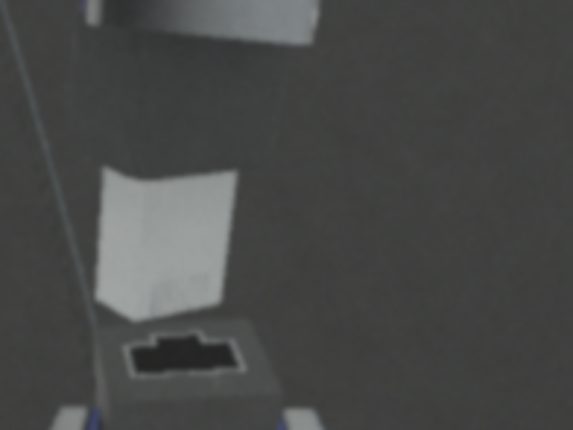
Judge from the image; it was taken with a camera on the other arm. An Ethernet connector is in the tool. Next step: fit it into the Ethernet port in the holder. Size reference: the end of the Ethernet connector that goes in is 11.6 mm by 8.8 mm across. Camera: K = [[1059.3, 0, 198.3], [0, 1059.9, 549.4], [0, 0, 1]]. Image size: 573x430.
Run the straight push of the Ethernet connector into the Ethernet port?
Not yet. Swing the Ethernet connector's tail end 5° left and 3° to the near side, pivoting on its tip. Turn it 30° clockwise, as seen from its tail end. Move the Ethernet connector 2.8 mm right and 0.8 mm to the far side. Then push it straight in.
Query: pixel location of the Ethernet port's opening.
(183, 357)
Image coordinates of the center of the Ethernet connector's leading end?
(158, 302)
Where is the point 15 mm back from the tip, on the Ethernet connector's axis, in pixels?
(172, 158)
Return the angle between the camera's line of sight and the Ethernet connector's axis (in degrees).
68
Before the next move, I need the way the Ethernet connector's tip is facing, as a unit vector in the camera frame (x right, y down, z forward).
[-0.11, 0.82, 0.57]
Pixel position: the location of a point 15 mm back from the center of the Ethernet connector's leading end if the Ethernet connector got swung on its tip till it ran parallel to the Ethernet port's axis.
(159, 159)
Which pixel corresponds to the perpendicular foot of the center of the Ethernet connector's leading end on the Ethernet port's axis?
(184, 299)
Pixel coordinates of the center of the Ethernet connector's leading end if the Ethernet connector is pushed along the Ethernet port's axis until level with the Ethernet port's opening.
(158, 361)
